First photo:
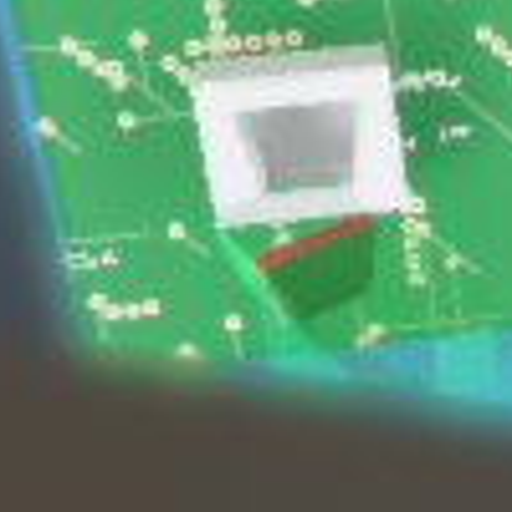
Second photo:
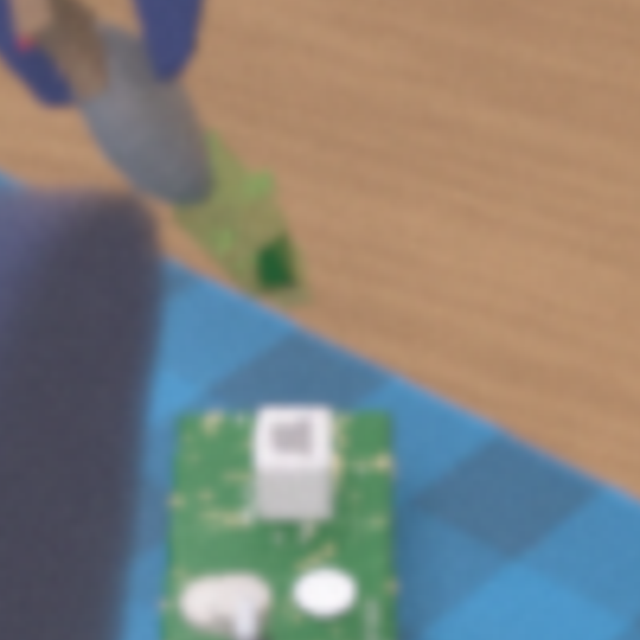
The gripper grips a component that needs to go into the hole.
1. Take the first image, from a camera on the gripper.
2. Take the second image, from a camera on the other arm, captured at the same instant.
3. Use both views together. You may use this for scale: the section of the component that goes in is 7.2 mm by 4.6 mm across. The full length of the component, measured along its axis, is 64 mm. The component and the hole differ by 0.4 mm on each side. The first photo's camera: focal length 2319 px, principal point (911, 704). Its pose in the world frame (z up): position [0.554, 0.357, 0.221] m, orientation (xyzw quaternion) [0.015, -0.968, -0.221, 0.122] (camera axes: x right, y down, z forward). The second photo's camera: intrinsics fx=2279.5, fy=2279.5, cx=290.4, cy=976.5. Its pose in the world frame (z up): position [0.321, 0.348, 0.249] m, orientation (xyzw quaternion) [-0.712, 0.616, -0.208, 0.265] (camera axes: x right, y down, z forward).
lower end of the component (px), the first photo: (271, 223)
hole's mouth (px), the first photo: (302, 148)
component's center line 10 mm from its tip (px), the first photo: (366, 318)
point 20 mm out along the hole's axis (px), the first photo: (302, 225)
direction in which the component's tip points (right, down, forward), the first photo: [-0.63, -0.61, 0.47]
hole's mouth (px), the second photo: (292, 436)
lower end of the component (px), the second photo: (292, 285)
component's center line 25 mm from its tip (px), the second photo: (202, 184)
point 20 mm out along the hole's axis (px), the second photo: (288, 301)
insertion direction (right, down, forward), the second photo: [0.03, 0.63, 0.77]
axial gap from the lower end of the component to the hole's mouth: 21.1 mm
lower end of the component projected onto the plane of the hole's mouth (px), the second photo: (297, 428)
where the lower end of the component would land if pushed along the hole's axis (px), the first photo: (275, 142)
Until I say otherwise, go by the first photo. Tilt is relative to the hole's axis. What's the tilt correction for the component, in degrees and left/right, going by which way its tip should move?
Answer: 27° right
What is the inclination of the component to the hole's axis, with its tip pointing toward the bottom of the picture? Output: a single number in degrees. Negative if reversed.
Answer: -20
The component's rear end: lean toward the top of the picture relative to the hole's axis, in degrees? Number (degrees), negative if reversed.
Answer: -20
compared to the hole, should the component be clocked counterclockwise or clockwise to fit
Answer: clockwise
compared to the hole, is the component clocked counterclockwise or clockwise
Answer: counterclockwise
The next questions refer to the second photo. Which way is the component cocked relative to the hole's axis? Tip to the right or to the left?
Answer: right
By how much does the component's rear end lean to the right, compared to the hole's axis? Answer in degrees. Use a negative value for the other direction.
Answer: -23
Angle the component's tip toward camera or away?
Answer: toward
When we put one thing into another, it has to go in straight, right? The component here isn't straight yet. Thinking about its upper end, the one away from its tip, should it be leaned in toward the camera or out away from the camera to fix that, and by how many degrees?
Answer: Out away from the camera, 27 degrees.
